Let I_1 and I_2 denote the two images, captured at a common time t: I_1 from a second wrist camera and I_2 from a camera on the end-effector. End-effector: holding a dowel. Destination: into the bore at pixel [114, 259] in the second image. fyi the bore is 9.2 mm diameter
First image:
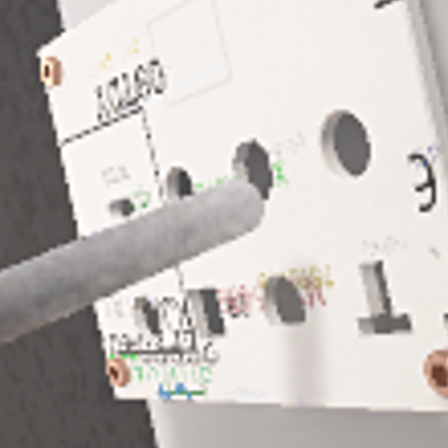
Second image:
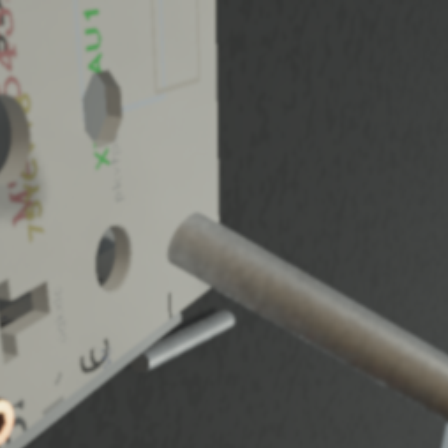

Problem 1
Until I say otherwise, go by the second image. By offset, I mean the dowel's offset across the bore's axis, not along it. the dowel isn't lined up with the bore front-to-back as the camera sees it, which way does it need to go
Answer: back, away from the camera
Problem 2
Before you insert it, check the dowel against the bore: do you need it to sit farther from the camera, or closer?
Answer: Farther
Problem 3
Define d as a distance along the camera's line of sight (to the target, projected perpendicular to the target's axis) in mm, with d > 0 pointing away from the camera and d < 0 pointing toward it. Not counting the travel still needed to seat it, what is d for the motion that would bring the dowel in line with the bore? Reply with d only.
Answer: 6.8
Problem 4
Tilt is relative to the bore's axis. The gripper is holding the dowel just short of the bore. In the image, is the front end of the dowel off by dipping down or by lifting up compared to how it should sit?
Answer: up
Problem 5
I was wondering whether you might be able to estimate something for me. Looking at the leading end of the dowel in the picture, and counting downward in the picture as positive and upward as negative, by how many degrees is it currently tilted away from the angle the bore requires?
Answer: -19.4°
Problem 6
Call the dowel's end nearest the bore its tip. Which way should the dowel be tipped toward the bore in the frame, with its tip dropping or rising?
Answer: dropping
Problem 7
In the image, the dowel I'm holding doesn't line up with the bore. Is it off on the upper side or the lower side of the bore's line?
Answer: upper
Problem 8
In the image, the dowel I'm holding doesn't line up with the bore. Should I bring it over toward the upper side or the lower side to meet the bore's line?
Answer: lower
